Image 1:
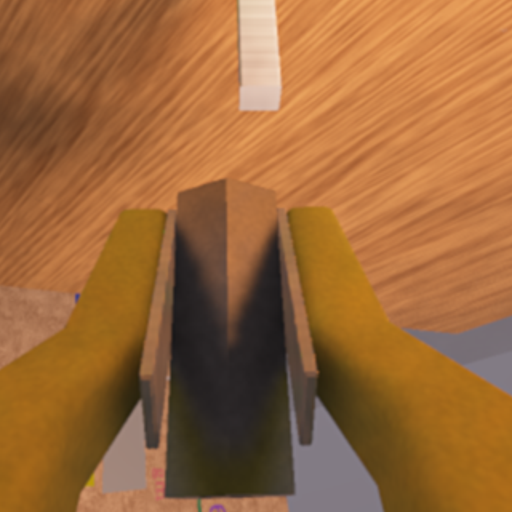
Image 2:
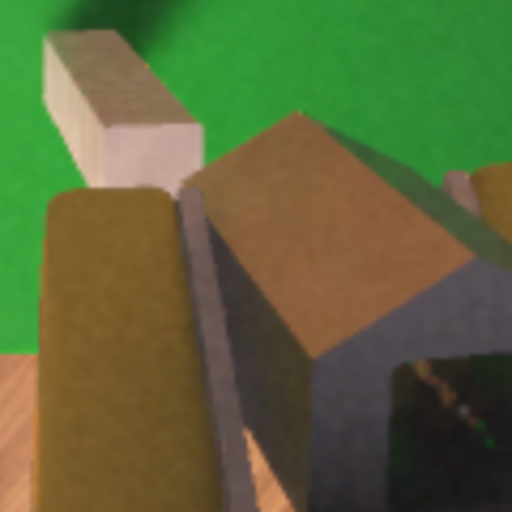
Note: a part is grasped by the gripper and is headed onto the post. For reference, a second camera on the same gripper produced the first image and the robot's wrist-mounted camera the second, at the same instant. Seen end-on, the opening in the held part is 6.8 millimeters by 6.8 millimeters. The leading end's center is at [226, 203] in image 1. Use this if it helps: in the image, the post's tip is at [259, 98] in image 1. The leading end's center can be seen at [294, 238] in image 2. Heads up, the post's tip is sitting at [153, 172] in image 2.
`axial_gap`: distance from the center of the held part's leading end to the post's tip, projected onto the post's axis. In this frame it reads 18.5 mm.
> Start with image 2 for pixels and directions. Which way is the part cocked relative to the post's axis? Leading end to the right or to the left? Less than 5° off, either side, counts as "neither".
neither

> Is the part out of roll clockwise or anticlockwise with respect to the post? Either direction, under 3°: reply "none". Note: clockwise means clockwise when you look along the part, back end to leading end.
none

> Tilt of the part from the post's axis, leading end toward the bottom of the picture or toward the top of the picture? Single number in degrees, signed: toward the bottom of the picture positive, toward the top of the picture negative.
0
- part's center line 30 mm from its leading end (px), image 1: [229, 447]
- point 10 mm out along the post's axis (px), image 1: [262, 152]
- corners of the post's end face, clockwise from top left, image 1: [240, 86], [281, 85], [278, 110], [239, 110]
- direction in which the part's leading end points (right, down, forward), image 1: [-0.02, -0.84, 0.55]
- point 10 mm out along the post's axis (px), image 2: [176, 206]
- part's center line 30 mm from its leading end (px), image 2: [439, 398]
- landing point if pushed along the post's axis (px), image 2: [236, 172]
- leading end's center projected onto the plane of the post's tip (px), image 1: [225, 97]
